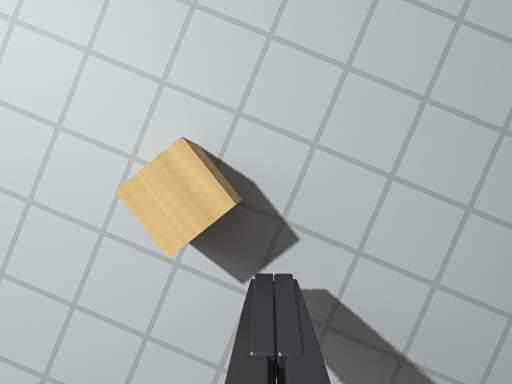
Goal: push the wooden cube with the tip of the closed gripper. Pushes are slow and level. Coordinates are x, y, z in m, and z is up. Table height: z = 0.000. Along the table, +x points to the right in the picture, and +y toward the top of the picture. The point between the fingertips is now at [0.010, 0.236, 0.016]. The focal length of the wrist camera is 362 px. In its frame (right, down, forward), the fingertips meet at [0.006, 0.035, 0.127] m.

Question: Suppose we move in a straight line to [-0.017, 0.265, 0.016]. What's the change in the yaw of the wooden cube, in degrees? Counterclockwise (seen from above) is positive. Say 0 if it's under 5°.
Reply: 0

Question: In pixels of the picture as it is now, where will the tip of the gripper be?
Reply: [198, 211]

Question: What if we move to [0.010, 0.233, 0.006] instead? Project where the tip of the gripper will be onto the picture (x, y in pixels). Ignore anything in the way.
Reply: [273, 294]

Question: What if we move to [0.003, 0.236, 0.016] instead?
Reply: [253, 292]

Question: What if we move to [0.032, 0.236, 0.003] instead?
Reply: [332, 282]
